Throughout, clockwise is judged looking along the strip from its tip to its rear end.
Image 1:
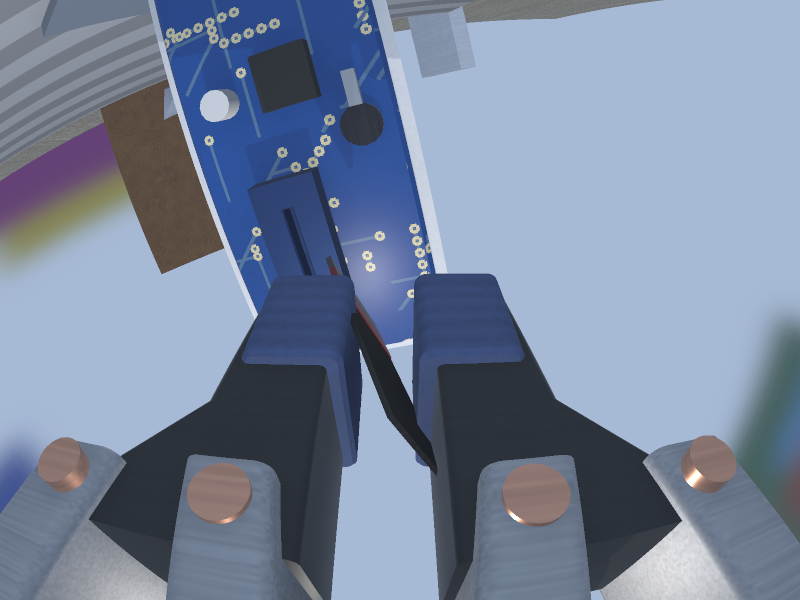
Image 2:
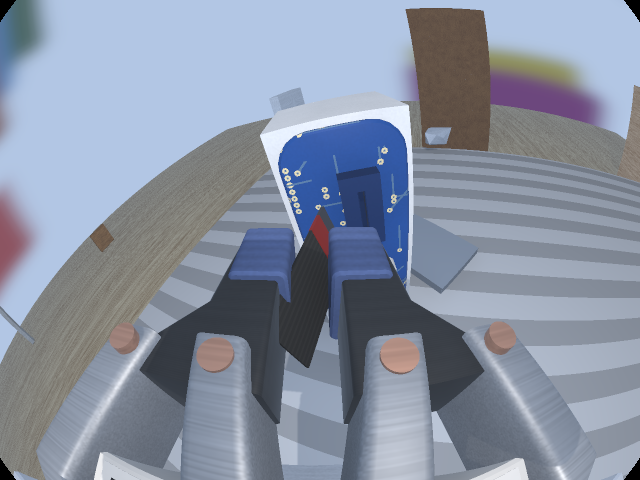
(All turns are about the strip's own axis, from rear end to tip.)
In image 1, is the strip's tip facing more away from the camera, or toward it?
Away
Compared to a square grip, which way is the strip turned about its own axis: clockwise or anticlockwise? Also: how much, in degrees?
26° clockwise
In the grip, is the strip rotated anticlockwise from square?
No
